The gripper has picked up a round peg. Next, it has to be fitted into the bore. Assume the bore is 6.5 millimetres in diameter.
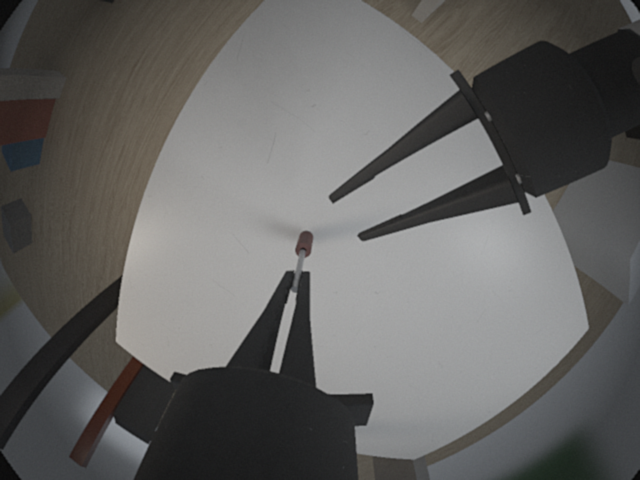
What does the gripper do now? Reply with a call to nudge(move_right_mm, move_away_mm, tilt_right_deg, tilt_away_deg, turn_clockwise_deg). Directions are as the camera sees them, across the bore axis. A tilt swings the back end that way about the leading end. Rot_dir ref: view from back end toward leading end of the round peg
nudge(0.1, 0.1, -1, -1, 0)
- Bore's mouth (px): [303, 250]
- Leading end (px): [302, 252]
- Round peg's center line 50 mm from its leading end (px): [297, 278]
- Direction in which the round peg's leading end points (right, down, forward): [0.00, -0.38, 0.92]
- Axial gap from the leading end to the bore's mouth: 4.4 mm
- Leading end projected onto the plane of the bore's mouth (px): [303, 250]
